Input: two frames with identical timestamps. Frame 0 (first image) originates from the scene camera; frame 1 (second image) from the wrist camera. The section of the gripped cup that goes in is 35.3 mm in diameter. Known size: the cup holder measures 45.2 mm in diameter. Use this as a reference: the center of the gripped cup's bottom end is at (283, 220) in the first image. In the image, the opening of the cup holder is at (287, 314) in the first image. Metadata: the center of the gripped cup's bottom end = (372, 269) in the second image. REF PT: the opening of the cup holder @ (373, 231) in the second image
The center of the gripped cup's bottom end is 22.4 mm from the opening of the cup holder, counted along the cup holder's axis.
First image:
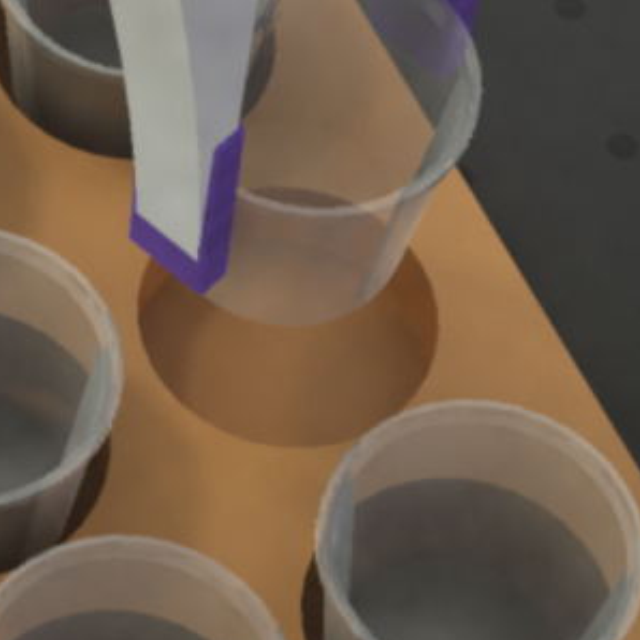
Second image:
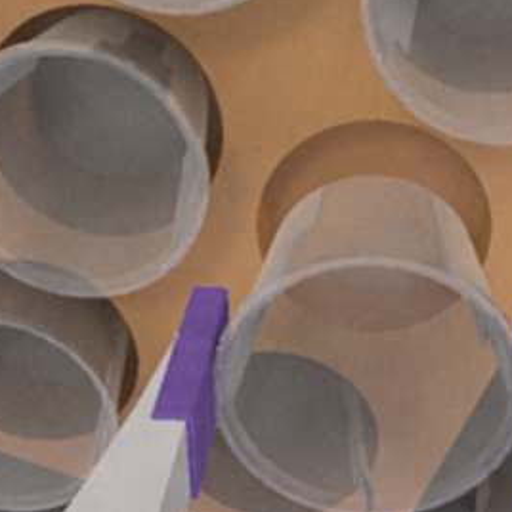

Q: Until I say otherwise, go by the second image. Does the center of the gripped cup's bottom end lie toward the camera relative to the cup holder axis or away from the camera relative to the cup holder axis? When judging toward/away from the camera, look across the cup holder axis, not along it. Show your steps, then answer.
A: The second image: leading end at (372, 269), cup holder at (373, 231)
The first image: leading end at (283, 220), cup holder at (287, 314)
Let g be the gap along the axis, d the offset away from the second image's camera, and s the offset to the right in the second image
s ≈ 0.0 mm
In the second image it looks 6.5 mm out along the axis: 0.45 g + 0.89 d = 6.5
In the first image it looks 13.3 mm out along the axis: 0.51 g - 0.45 d + 0.73 s = 13.3
Solving: g = 22.5 mm, d = -4.1 mm
=> Toward

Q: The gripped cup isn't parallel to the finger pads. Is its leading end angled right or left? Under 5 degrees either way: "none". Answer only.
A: none
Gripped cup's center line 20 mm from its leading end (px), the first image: (299, 146)
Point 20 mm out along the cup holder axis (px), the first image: (302, 246)
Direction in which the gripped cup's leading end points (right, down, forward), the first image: [-0.01, 0.52, 0.85]
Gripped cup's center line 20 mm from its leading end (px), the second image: (370, 329)
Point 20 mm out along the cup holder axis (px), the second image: (371, 282)
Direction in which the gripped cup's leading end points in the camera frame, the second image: [0.05, -0.54, 0.84]
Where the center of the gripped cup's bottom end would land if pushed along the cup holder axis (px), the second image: (374, 213)
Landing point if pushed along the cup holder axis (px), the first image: (268, 298)
